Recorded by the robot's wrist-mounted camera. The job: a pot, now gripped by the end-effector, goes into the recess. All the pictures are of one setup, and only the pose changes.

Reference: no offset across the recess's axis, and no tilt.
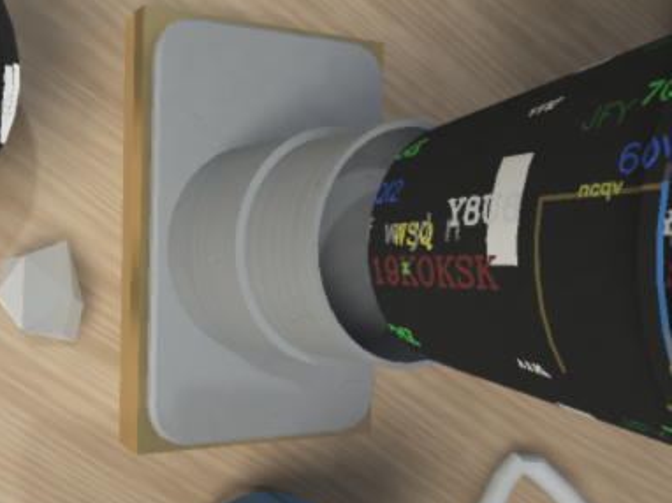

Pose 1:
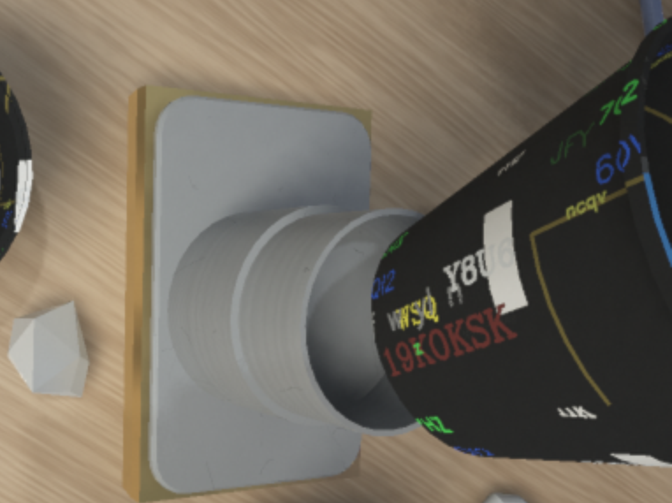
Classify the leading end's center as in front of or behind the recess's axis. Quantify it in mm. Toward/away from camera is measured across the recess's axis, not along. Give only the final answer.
in front, 6.1 mm
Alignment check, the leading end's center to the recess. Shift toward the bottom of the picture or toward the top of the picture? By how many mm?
up, 0.7 mm

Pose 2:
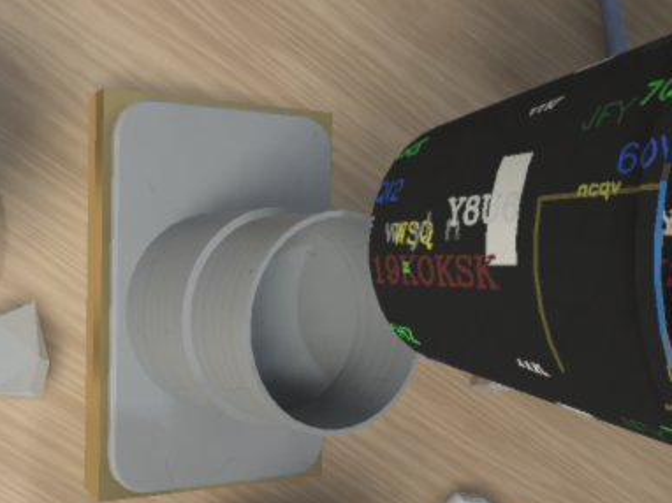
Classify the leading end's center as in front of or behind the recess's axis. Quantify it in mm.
behind, 2.4 mm
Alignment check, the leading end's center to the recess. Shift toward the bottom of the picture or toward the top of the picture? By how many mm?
down, 16.4 mm

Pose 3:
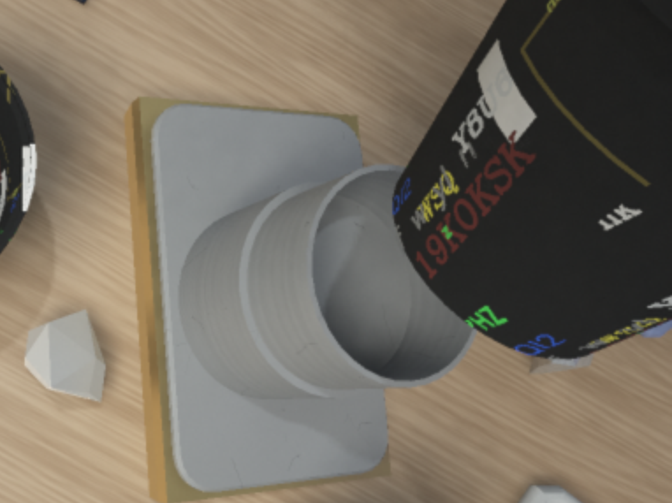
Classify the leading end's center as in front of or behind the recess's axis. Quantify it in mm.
in front, 7.2 mm
